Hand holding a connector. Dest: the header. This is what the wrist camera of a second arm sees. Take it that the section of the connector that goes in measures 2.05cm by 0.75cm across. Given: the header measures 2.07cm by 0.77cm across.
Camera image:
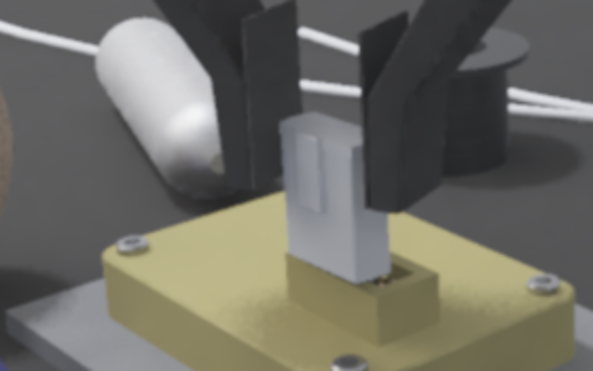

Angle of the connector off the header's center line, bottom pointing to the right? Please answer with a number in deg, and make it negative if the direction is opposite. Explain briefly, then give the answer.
Bottom at (338, 263)
20 mm back along its center line: (333, 151)
If it were straight, that would be at (333, 153)
The difference has a component of 0.4 px to the left
At about 6.01 px/mm, that's 0.4 / 6.01 = 0.1 mm
Its rear end leans asin(0.1 / 20) = 0° that way
Answer: 0

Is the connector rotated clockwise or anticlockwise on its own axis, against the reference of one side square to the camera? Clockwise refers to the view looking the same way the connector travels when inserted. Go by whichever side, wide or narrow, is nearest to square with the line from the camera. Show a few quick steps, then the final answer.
Across its bottom, its midline runs from (320, 269) to (356, 257)
Square to the camera, that would run from (316, 264) to (360, 261)
So it's rolled about 34° anticlockwise
Answer: Anticlockwise

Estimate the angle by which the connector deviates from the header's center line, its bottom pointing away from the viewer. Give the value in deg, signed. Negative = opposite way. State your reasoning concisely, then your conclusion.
If it were straight, the connector would be seen about 66° from end-on
It's seen about 69° from end-on
Its rear end leans 69 - 66 = 3° away from the viewer, so its bottom points toward the viewer
Answer: -3

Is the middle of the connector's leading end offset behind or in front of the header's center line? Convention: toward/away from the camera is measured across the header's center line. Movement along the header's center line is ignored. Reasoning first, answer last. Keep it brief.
Bottom at (338, 263), header at (360, 262)
Gap along the axis ≈ 1.4 mm
Pushed straight in, it lands at (339, 270)
Its miss has a component of 6.9 px toward the viewer
Scale that way ≈ 2.37 px/mm
Offset = 6.9 / 2.37 = 2.9 mm
Answer: In front

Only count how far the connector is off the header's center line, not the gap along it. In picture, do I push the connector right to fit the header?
Yes

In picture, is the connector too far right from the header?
No

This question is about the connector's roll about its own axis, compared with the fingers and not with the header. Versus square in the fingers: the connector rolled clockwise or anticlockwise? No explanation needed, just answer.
Clockwise
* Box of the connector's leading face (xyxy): [286, 242, 392, 285]
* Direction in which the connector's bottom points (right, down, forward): [0.01, 0.98, 0.22]
